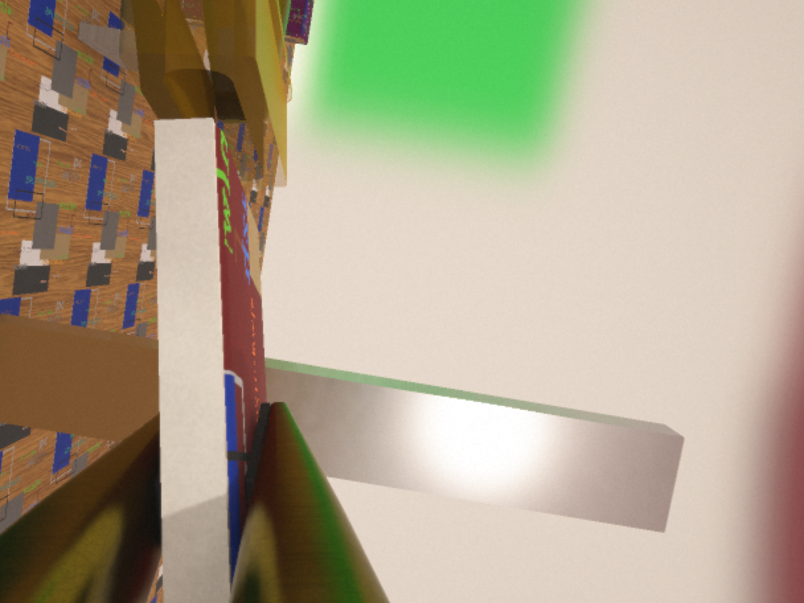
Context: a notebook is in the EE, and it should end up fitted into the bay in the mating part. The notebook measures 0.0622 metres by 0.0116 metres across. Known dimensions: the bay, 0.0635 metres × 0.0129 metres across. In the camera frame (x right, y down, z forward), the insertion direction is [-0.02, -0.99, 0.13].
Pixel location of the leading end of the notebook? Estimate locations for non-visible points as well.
(215, 190)

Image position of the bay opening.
(222, 135)

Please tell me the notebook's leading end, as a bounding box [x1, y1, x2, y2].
[160, 119, 255, 237]

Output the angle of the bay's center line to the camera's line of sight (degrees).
69

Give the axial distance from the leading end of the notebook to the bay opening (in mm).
15.3

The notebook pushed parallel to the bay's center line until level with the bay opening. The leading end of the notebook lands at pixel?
(216, 120)

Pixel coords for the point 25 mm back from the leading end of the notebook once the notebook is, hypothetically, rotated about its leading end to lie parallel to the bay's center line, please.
(214, 307)

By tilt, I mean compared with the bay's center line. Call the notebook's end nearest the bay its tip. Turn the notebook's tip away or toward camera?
toward

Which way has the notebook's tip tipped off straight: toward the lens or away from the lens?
Away from the lens, by 5°.

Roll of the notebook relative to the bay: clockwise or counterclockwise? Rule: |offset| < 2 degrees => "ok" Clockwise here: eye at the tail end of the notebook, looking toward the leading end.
ok

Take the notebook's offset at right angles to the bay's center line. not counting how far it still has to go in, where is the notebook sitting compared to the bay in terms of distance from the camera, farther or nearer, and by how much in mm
nearer, 8.4 mm

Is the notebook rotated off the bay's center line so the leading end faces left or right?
left
